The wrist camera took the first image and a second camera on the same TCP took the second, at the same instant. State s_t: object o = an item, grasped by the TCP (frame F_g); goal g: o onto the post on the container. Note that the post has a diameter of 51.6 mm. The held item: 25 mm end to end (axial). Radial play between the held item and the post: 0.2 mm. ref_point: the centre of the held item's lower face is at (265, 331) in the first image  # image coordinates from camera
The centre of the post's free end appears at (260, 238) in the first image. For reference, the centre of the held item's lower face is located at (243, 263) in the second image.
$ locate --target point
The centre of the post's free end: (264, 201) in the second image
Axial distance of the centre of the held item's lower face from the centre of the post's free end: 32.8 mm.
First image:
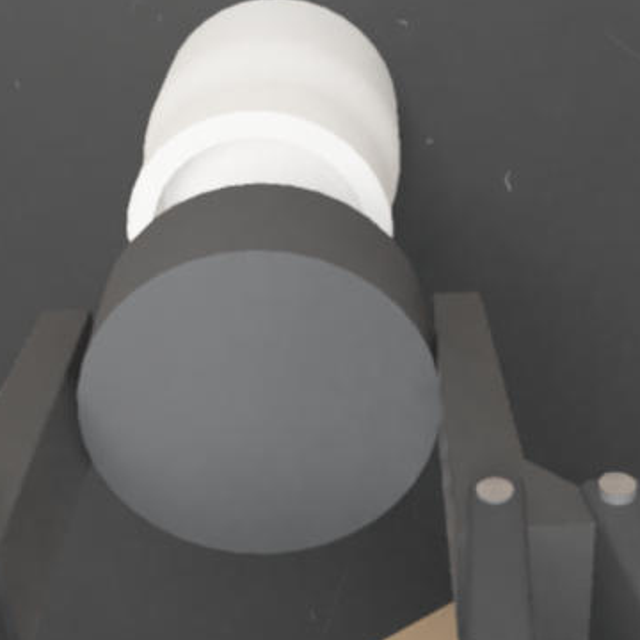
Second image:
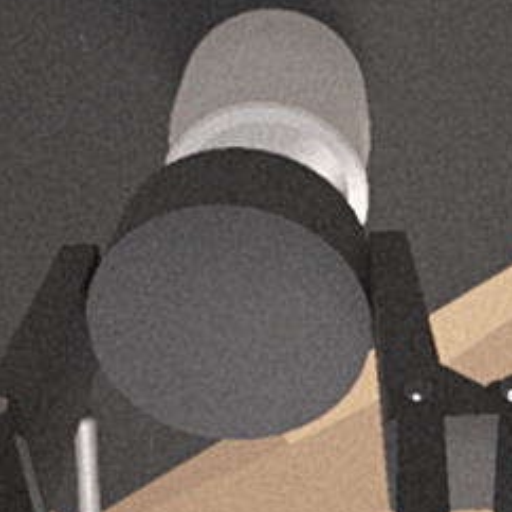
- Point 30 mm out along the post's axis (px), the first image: (248, 315)
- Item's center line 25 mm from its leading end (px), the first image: (261, 411)
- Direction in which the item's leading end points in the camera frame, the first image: [-0.06, -0.49, 0.87]
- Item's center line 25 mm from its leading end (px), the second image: (229, 330)
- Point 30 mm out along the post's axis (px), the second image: (258, 263)
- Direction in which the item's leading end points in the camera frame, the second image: [0.02, -0.51, 0.86]
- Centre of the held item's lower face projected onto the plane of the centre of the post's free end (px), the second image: (251, 195)
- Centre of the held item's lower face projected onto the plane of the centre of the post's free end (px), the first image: (277, 246)

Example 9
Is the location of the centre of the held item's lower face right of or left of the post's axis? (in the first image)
Right

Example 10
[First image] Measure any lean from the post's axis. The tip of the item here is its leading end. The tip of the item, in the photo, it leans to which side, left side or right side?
left
